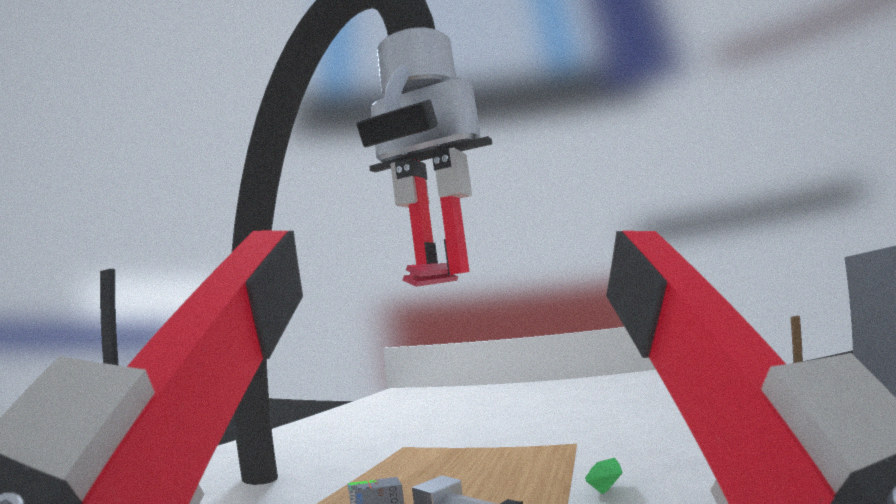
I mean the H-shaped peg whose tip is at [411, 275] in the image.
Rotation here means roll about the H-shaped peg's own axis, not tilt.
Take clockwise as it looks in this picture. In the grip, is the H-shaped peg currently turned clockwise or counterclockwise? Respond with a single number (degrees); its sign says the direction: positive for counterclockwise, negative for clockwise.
-28
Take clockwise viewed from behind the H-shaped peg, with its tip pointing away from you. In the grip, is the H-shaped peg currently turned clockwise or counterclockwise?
Counterclockwise
